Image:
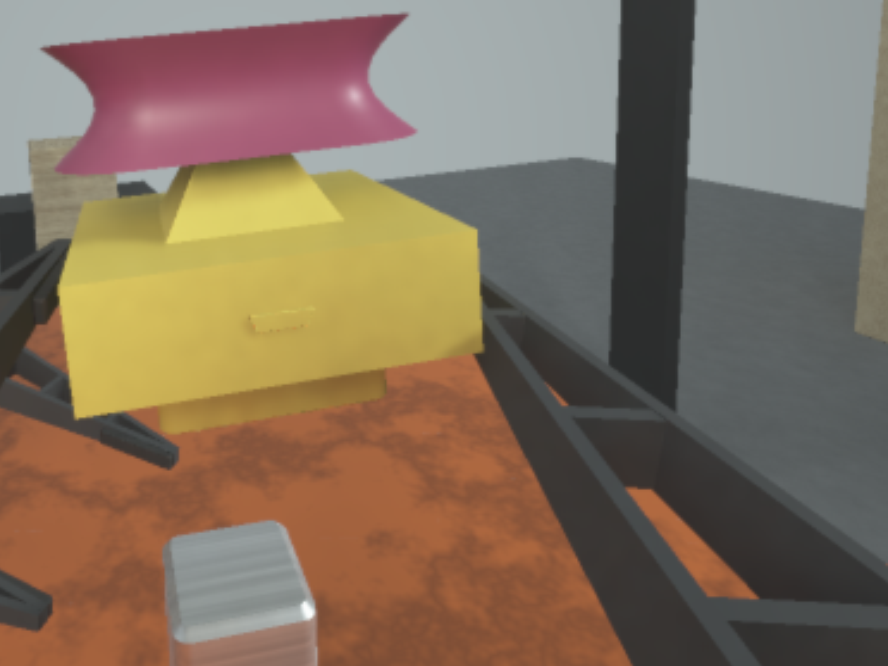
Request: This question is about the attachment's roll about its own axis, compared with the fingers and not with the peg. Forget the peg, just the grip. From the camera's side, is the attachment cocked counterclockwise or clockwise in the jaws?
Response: counterclockwise
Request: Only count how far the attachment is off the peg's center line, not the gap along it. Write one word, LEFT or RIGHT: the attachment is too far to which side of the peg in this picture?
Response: RIGHT
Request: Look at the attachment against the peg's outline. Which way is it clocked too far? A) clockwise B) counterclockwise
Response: A
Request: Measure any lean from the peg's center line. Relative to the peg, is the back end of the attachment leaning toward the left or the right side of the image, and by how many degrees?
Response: Toward the left side, 2.7 degrees
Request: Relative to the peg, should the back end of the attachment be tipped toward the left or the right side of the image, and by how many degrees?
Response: Toward the right side, 2.7 degrees
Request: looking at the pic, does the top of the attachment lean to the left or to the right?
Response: left
